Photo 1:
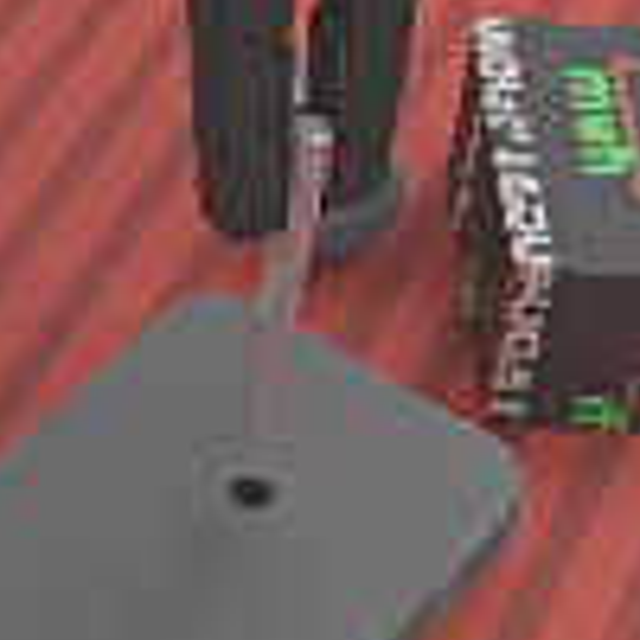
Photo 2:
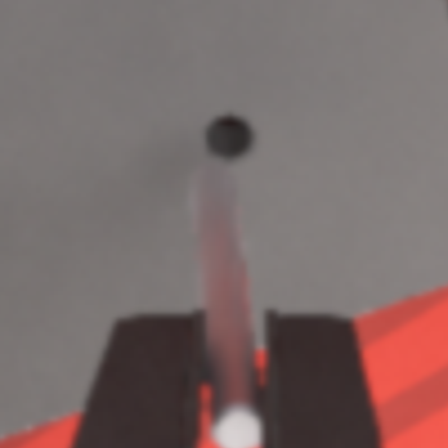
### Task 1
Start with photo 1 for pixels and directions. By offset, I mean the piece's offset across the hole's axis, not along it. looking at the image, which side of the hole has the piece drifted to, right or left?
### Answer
left
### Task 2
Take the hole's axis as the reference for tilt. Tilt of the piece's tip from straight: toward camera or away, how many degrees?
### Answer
Toward, 4°
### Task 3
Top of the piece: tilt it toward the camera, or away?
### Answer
Toward
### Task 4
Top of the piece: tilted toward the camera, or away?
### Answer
Away
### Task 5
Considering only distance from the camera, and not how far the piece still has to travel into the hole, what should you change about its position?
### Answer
Move it farther from the camera
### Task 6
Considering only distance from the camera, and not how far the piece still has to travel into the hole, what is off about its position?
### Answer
It is too close to the camera
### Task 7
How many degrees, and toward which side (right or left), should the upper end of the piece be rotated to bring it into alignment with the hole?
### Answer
3° to the left
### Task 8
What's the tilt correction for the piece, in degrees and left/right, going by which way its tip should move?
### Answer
3° right
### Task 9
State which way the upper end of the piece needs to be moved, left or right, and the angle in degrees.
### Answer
Left, 3 degrees
